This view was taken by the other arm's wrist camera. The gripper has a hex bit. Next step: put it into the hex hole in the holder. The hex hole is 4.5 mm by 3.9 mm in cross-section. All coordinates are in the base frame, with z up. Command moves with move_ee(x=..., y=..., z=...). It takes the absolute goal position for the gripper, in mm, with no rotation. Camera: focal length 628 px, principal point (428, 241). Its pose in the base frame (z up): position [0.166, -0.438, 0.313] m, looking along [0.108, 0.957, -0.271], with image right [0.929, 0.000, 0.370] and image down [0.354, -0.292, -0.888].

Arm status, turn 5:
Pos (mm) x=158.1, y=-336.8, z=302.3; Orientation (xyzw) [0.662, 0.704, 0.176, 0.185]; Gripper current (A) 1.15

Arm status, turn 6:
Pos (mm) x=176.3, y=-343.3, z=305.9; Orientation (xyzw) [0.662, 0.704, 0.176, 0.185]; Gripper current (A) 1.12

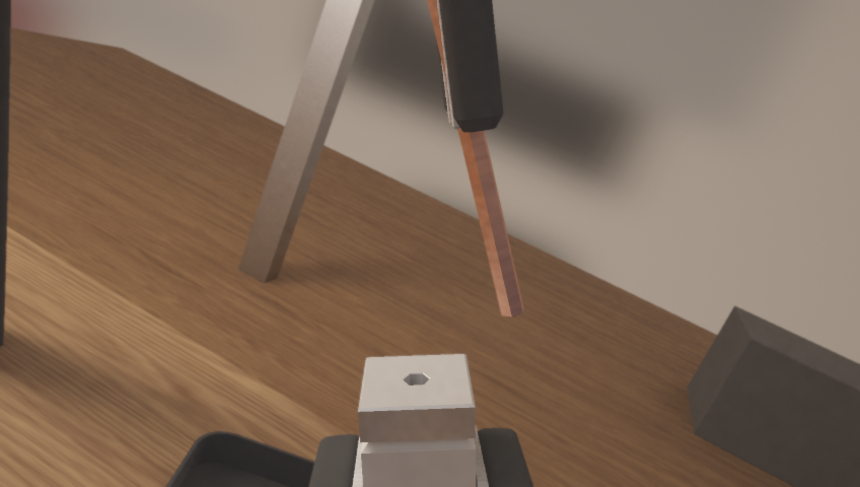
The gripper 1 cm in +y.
move_ee(x=176.3, y=-333.3, z=305.9)
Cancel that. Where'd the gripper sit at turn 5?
x=158.1, y=-336.8, z=302.3
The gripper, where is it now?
x=176.3, y=-343.3, z=305.9
